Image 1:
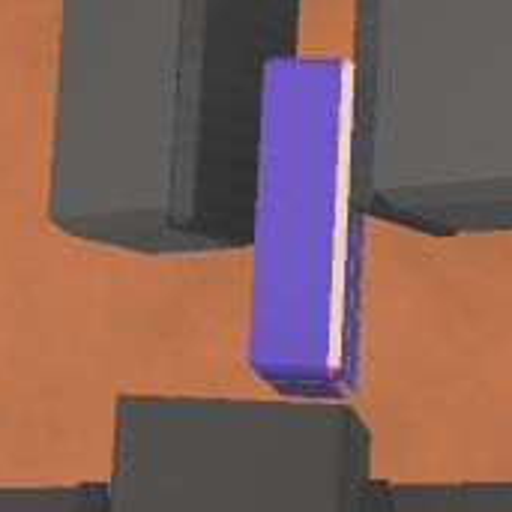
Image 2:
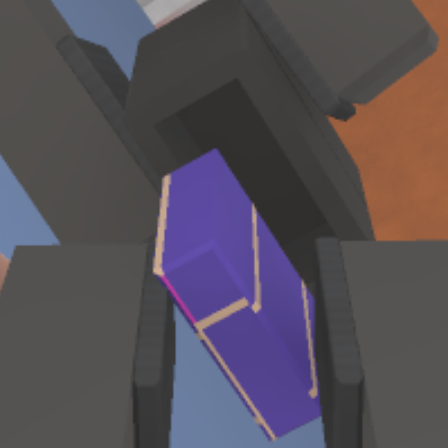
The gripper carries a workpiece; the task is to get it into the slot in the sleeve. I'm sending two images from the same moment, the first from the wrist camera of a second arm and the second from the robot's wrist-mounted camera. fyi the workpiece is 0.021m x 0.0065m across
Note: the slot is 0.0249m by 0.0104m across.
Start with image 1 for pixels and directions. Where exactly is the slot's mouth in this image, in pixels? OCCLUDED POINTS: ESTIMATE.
[255, 416]
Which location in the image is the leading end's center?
[306, 386]
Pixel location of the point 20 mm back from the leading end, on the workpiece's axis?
[318, 127]
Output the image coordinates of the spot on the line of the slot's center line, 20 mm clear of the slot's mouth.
[270, 151]
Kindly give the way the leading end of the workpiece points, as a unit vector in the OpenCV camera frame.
[-0.06, 0.99, -0.15]
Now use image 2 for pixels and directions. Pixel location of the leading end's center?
[240, 238]
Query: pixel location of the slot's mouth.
[254, 194]
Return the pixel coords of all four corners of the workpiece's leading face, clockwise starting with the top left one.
[170, 177], [214, 152], [308, 297], [265, 319]
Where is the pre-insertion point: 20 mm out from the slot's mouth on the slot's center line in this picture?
[259, 280]
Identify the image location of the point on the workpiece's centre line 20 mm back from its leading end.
[242, 331]
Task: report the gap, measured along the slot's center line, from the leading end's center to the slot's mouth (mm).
2.6 mm
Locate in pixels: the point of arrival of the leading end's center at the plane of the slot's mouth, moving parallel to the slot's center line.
[240, 228]
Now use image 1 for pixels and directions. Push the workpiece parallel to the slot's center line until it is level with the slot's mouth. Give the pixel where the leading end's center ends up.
[304, 421]
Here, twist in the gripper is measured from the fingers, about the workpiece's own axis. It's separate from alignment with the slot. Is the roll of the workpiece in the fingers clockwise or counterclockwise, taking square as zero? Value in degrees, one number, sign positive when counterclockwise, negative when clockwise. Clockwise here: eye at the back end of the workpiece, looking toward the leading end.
30
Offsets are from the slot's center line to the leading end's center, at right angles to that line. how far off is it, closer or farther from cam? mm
farther, 2.3 mm
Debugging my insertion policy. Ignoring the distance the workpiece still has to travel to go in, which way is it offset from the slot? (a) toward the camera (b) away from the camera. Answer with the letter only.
b
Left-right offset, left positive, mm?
-3.6 mm
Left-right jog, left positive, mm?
3.6 mm
